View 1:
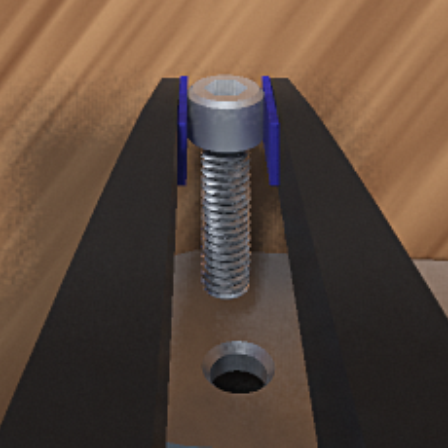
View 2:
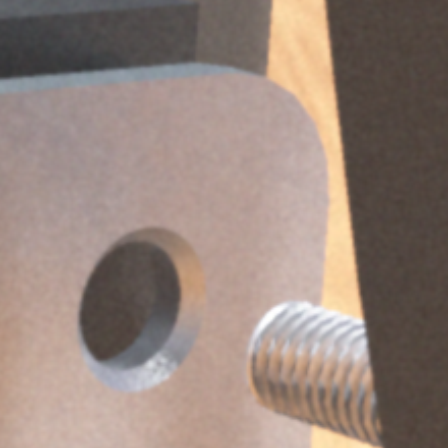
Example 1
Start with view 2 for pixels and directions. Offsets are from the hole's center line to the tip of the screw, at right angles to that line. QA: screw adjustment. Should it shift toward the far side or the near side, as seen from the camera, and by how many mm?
Near side, 2.2 mm
